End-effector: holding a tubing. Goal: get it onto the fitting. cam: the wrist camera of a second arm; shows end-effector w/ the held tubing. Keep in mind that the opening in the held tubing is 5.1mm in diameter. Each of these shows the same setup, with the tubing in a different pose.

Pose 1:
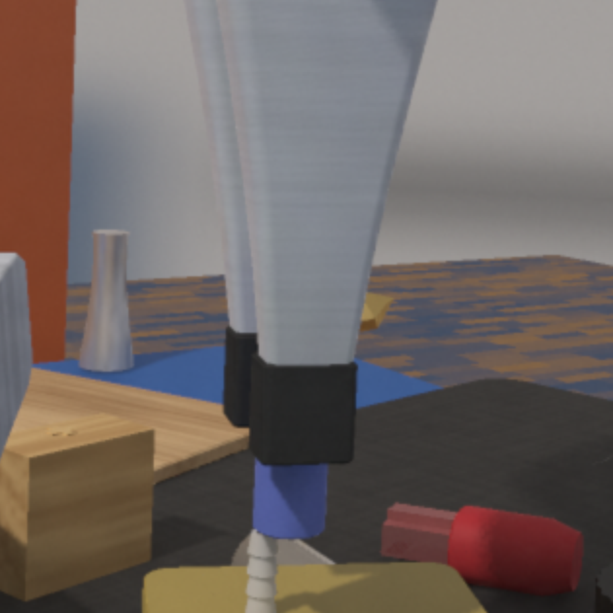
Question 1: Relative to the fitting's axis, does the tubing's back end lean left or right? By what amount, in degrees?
0.2° right
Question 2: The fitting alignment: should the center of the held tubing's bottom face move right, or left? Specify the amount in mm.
3.7 mm left
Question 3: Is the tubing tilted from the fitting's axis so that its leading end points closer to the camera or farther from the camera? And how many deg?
0.4° farther
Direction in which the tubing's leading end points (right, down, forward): [-0.05, 1.00, 0.07]

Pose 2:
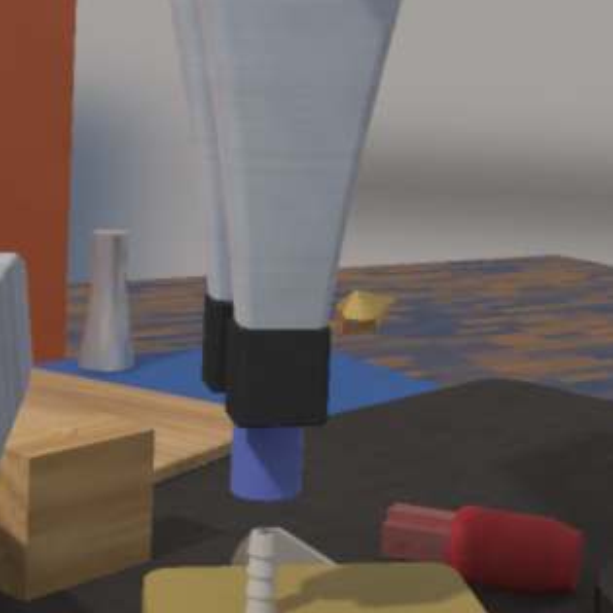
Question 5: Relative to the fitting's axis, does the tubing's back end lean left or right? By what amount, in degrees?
0.0°
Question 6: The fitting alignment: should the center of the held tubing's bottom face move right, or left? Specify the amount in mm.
0.0 mm
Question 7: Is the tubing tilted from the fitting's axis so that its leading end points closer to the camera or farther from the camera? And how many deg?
0.0°
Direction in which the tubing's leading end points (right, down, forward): [-0.04, 1.00, 0.06]

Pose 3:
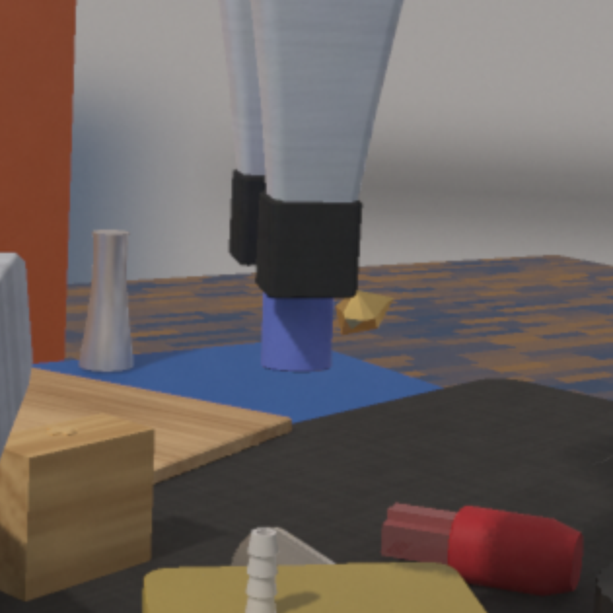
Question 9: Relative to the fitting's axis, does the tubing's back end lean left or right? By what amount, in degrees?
0.5° left
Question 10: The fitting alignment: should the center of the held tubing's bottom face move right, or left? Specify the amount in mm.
3.8 mm left
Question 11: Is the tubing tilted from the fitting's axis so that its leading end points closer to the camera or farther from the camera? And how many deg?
4.0° closer
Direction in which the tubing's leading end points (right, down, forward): [-0.03, 1.00, -0.01]

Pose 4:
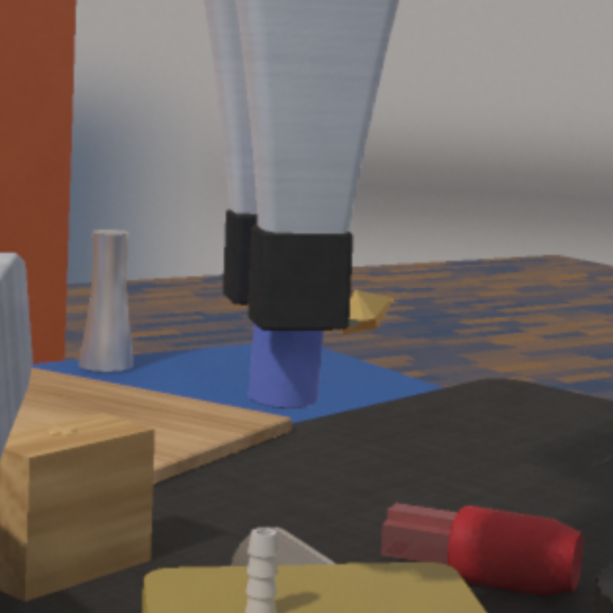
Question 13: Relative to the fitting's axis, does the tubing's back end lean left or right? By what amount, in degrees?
2.4° right
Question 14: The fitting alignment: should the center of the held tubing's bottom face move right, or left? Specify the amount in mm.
2.0 mm left
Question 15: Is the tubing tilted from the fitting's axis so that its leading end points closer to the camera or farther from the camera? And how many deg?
2.3° farther
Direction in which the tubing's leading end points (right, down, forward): [-0.09, 0.99, 0.10]

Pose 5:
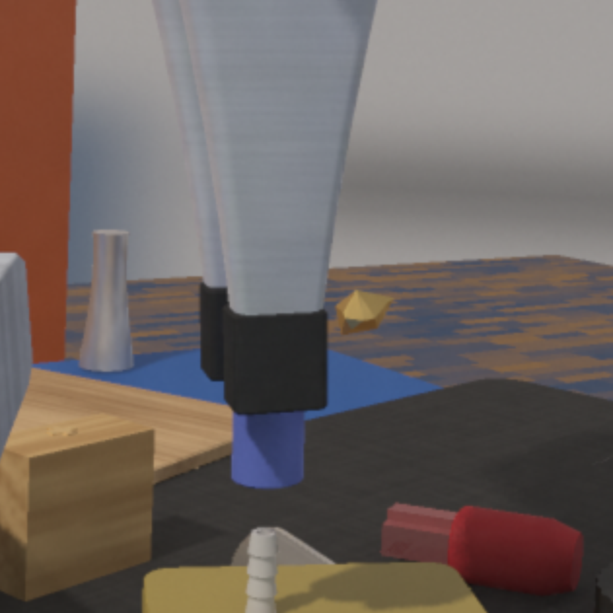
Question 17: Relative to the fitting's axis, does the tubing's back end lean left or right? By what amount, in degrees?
1.1° left
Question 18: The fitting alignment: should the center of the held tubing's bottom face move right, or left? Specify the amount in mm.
0.2 mm left
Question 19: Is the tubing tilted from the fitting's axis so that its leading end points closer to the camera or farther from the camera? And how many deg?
0.0°
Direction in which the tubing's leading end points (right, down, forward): [-0.03, 1.00, 0.06]
